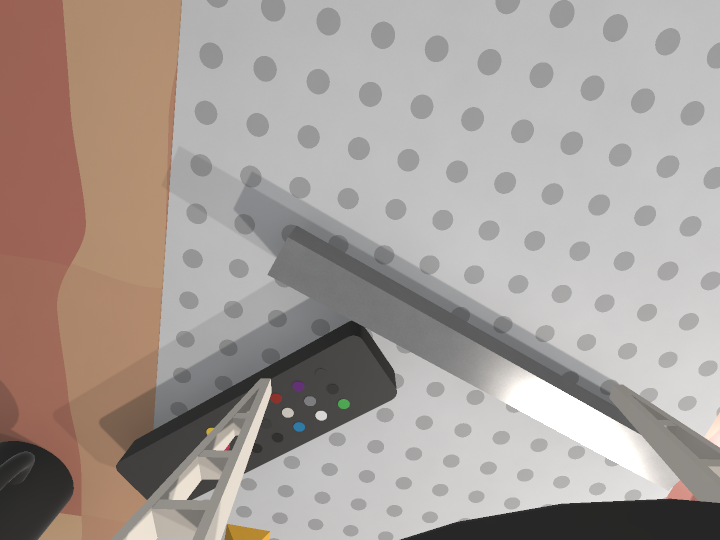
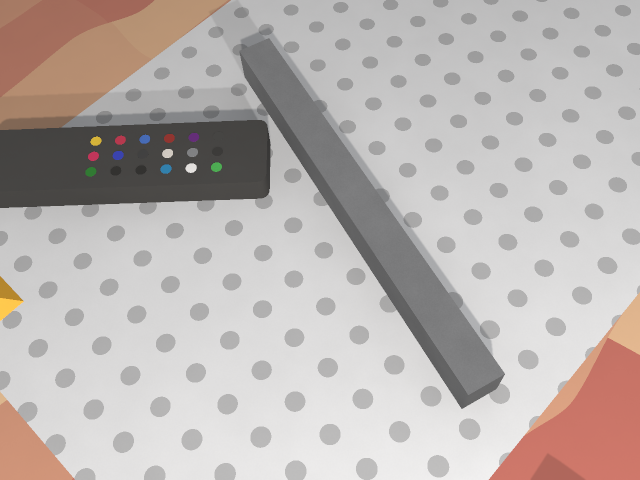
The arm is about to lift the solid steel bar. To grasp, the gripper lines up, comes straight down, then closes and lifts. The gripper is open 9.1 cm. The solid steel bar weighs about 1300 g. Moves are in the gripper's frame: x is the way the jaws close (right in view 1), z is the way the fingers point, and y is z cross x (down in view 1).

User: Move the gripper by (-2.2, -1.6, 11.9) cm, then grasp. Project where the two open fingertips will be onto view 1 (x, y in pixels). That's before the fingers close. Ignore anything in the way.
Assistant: (278, 227) and (448, 229)

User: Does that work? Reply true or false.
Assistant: false
